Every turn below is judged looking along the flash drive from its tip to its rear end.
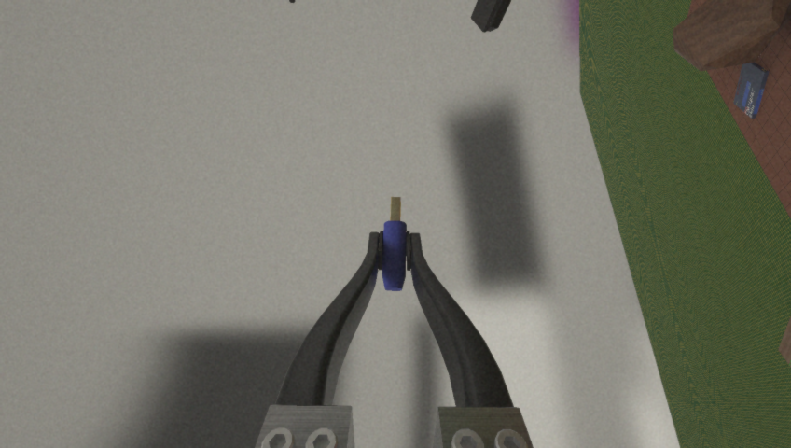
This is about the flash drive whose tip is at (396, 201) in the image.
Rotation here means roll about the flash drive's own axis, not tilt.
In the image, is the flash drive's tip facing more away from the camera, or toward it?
Away

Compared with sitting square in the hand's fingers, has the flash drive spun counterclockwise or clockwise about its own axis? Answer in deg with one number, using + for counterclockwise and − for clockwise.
-2.6

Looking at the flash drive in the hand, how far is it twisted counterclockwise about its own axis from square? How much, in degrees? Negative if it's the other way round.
-2.6
